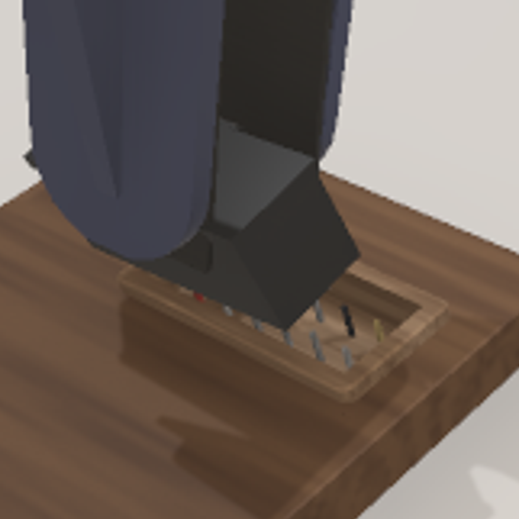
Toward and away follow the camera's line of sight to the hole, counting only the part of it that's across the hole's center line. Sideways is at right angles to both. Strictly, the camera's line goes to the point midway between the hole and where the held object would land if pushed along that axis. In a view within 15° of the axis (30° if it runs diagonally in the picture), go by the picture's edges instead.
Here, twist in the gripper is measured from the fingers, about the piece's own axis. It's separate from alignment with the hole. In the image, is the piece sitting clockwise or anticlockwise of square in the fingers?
clockwise

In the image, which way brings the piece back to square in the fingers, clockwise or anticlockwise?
anticlockwise

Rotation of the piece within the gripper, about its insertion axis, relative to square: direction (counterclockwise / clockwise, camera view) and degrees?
clockwise, 13°

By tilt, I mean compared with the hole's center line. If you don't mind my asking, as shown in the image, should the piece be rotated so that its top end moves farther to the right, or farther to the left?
Its top end should move 10° farther to the right.

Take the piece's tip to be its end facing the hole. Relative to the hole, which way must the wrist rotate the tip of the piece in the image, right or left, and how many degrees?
Left, 10 degrees

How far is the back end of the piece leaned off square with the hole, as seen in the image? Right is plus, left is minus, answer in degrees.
-10°

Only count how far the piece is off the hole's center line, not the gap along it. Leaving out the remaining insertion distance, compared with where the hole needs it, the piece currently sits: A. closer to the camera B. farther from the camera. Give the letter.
B

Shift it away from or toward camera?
Toward

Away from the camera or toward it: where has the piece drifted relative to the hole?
Away from it

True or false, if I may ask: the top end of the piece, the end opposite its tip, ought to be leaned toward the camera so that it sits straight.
False

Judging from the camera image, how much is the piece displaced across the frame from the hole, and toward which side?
5.3 mm toward the left
